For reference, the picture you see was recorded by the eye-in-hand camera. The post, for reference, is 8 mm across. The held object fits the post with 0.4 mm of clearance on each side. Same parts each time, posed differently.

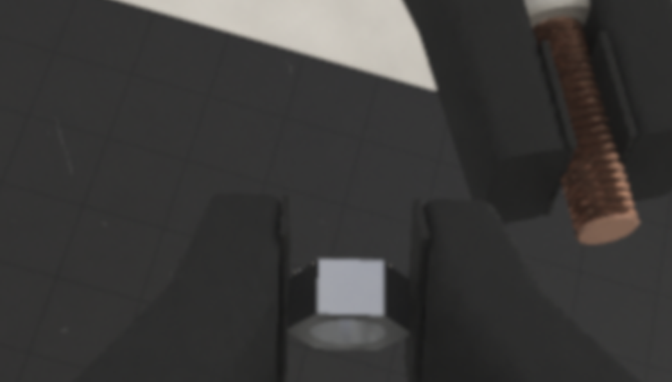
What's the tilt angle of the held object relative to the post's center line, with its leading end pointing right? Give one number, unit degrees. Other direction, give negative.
12
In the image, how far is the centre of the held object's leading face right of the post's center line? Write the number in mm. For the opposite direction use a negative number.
-31.2
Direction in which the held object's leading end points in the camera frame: [0.03, -0.94, 0.34]

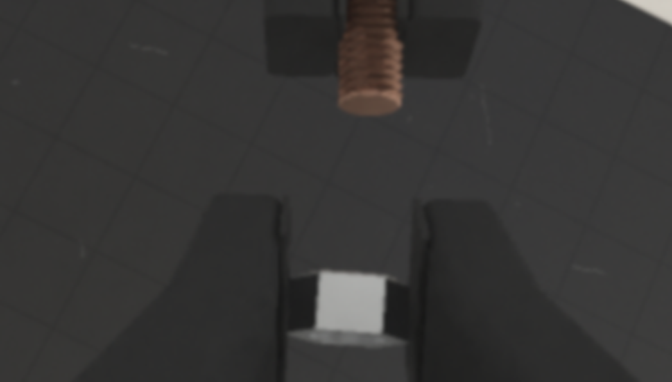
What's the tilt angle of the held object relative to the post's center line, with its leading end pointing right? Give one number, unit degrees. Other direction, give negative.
4
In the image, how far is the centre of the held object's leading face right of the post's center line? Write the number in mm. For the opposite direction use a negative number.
-2.0
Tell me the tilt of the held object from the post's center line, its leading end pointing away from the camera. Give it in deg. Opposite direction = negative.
-3
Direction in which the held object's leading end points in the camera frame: [0.08, -0.98, 0.16]

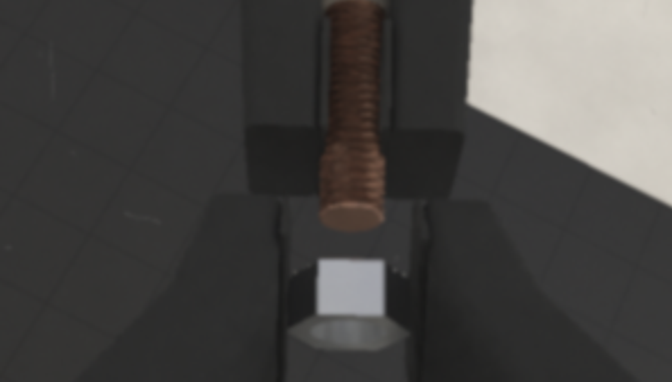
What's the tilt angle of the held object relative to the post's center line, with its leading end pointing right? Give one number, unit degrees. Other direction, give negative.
0
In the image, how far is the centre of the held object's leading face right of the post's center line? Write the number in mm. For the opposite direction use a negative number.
-0.1
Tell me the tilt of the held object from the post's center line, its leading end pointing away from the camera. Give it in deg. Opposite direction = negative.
0
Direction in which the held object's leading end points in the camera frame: [0.03, -0.94, 0.34]
